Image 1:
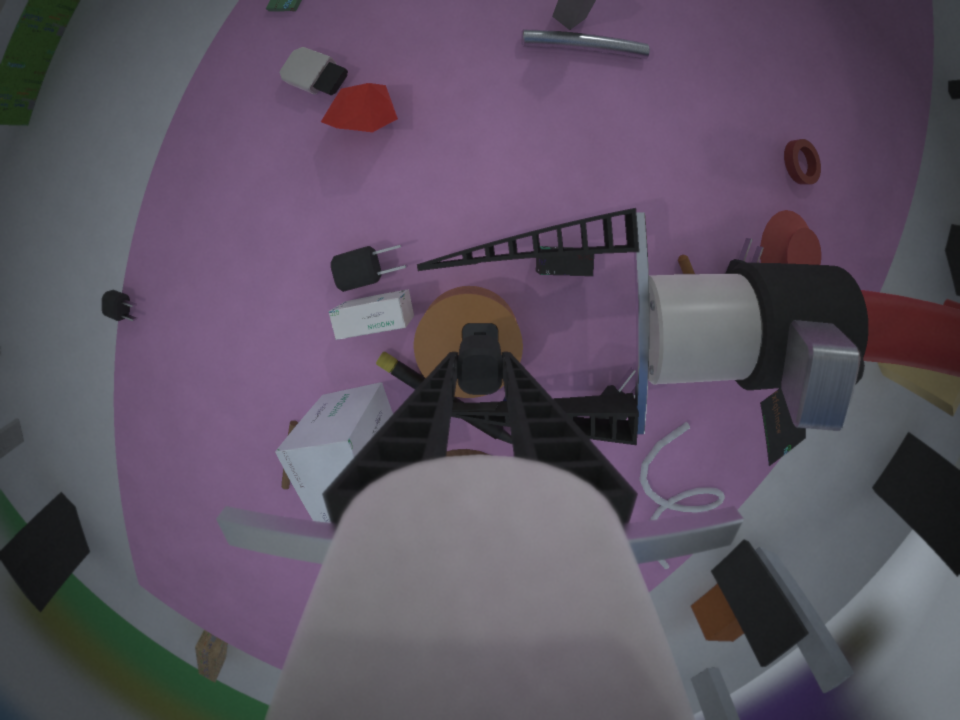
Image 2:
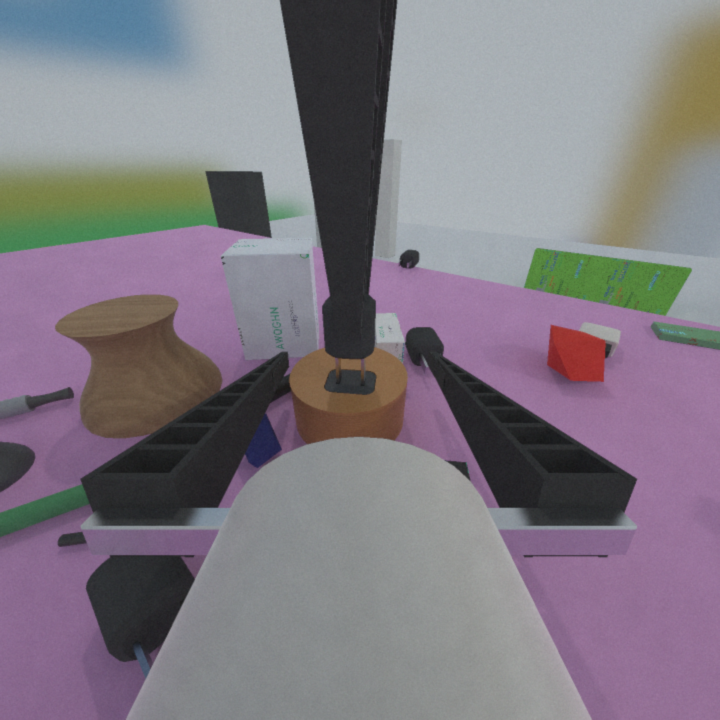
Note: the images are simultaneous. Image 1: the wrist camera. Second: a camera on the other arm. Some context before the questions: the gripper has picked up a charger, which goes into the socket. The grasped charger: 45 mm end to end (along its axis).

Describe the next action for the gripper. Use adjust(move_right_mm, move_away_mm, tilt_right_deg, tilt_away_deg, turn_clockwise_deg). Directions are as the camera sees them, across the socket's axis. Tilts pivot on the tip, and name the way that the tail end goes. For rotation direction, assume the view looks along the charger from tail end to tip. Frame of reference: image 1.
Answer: adjust(0.0, 0.1, 0, 0, 0)
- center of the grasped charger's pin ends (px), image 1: (480, 344)
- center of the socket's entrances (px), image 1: (480, 344)
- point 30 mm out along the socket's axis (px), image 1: (480, 362)
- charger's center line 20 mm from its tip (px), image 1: (480, 356)
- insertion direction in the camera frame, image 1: [0.00, -0.34, 0.94]
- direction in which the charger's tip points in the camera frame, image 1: [0.00, -0.34, 0.94]
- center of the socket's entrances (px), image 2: (350, 380)
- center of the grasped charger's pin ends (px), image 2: (351, 380)
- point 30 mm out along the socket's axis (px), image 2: (349, 329)
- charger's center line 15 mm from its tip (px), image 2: (350, 356)
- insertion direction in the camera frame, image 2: [0.00, 0.84, 0.54]
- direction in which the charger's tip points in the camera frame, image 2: [0.00, 0.84, 0.54]
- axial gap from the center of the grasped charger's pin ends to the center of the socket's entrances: 0.2 mm
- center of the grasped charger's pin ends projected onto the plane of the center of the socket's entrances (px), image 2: (351, 380)
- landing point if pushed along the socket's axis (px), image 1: (480, 344)
